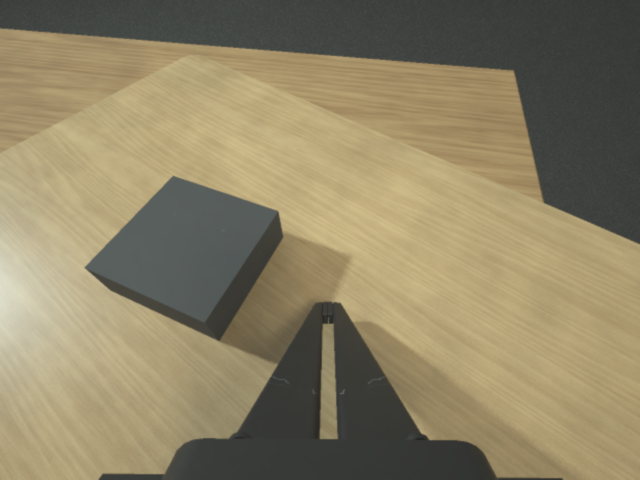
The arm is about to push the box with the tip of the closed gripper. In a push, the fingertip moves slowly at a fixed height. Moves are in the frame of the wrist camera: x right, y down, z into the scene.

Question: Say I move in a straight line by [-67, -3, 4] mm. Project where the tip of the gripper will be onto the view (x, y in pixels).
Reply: [200, 298]

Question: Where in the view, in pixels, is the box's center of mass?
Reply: [194, 250]

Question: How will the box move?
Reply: It slides, and turns clockwise by about 20° (seen from above).

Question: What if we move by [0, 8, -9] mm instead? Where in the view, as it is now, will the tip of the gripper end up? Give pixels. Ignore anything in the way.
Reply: [328, 326]

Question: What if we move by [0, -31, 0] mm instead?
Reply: [327, 246]
